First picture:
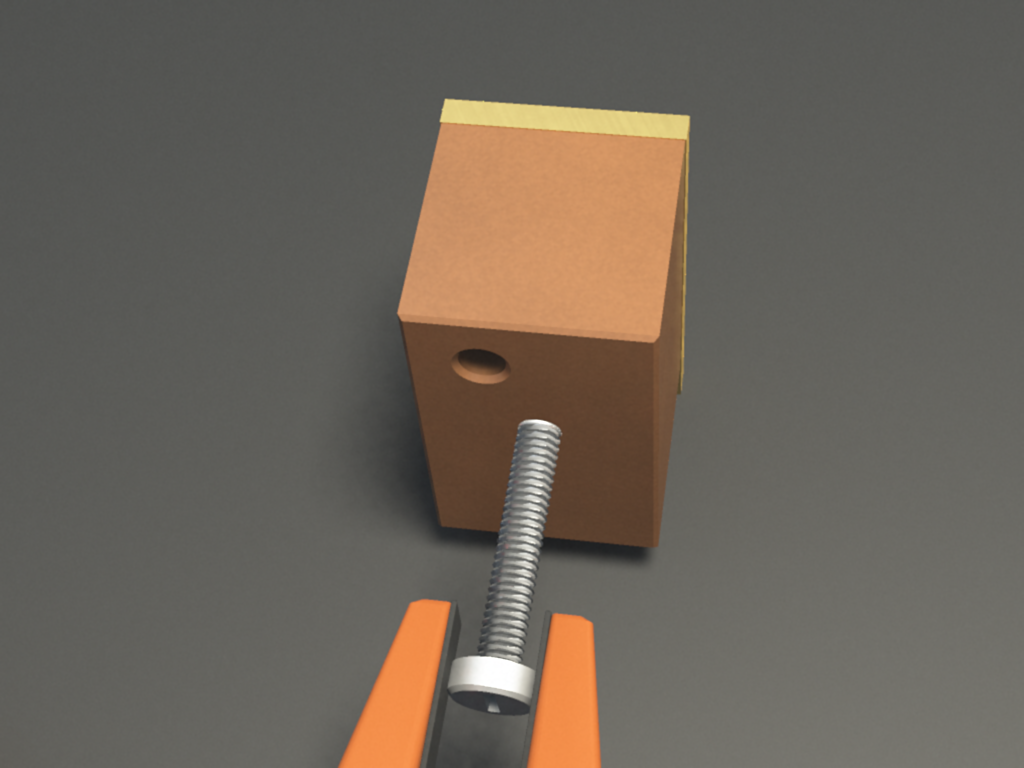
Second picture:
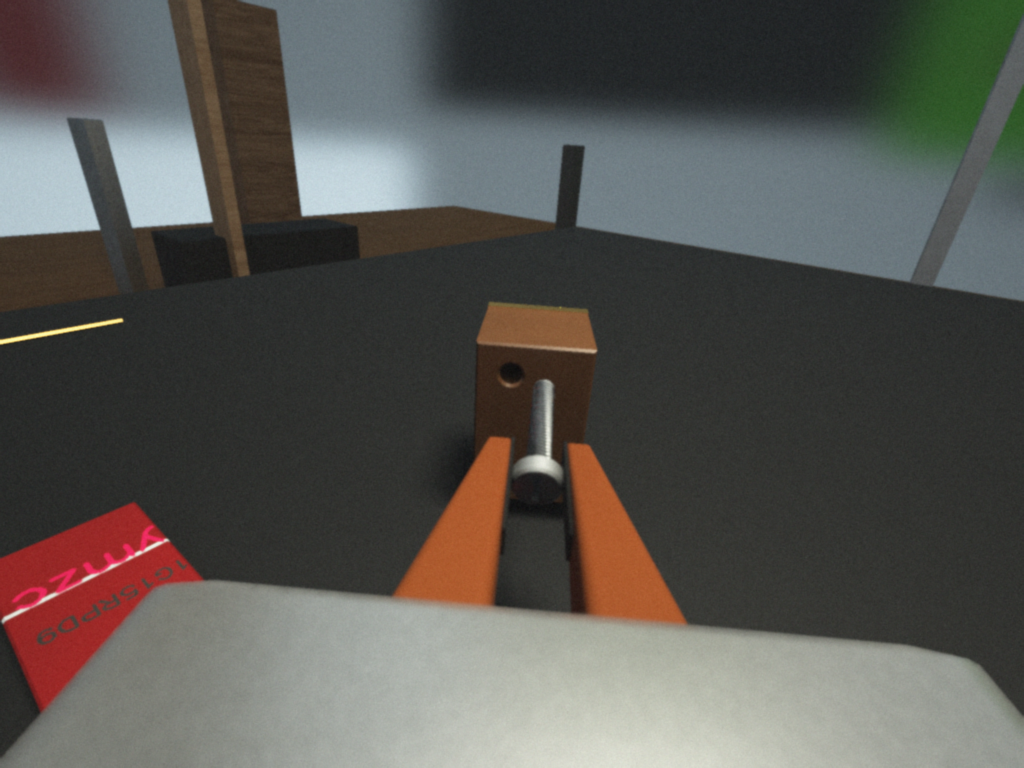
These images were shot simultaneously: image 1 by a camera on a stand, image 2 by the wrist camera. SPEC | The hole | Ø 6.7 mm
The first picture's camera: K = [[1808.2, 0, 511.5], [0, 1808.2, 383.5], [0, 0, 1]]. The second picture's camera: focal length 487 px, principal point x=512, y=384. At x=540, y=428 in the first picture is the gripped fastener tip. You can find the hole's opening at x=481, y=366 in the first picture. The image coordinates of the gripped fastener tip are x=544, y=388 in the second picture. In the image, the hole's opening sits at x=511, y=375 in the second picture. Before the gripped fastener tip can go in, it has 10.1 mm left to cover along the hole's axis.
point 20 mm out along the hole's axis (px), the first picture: x=456, y=491
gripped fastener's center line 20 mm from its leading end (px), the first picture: x=514, y=570
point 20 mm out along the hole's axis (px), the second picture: x=506, y=407
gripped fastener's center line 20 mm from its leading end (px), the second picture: x=540, y=435
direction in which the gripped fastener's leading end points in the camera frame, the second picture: [0.10, -0.56, 0.82]
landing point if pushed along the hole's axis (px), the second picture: x=544, y=372
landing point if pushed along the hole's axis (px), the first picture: x=550, y=366
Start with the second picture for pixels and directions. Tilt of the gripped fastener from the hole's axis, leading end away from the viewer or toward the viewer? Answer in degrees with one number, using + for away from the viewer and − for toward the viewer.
-9
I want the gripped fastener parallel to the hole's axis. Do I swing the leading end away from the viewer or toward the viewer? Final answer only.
away
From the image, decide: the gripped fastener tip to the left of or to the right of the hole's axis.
right
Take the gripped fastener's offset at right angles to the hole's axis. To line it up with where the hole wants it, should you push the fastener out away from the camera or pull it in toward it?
Push out
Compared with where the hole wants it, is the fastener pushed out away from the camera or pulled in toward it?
Pulled in
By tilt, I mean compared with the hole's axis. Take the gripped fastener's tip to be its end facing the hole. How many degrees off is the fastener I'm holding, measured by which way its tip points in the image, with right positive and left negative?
2°
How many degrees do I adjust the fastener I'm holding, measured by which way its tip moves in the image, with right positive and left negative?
-2°
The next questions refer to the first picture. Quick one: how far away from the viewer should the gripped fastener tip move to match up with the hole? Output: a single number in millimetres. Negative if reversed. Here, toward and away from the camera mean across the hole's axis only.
3
